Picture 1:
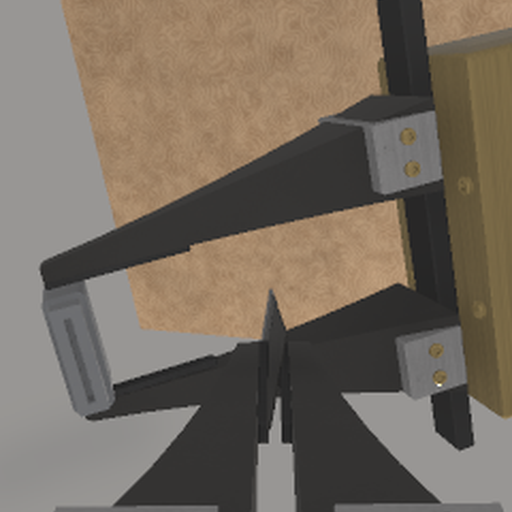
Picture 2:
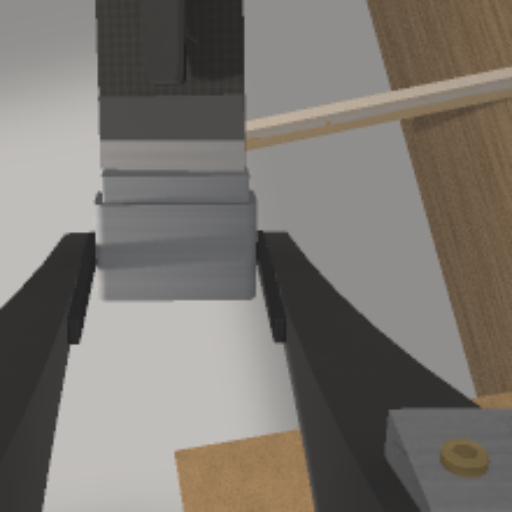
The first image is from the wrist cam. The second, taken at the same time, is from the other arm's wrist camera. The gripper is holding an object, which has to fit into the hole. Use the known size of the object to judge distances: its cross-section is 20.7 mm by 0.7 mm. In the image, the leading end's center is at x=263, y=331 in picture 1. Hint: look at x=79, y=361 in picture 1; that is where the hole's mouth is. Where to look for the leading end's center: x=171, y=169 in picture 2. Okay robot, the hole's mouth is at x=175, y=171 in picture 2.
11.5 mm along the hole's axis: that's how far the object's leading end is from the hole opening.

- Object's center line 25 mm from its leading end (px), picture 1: x=276, y=378
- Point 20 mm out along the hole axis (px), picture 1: x=82, y=396
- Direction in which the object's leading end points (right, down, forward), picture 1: [-0.09, -0.33, 0.94]
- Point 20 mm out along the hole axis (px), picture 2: x=174, y=64
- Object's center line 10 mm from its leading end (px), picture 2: x=169, y=95
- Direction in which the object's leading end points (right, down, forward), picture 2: [0.02, 0.99, 0.12]
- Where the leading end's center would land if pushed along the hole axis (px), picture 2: x=172, y=249
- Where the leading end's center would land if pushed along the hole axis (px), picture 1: x=252, y=316
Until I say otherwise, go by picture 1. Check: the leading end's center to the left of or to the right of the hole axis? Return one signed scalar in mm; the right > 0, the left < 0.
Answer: +42
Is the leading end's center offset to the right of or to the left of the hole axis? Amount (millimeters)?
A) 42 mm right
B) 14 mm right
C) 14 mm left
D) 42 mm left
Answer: A
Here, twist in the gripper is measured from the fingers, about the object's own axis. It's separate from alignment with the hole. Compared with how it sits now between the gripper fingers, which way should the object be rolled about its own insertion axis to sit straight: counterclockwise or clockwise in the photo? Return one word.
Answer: counterclockwise
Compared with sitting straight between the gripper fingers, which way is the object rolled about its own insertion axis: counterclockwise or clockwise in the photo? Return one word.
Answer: clockwise
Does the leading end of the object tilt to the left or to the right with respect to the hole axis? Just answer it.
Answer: Right
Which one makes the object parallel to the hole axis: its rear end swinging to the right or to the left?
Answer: Right
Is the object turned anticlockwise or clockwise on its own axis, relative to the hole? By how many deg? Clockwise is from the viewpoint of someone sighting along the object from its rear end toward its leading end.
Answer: Clockwise, 20°
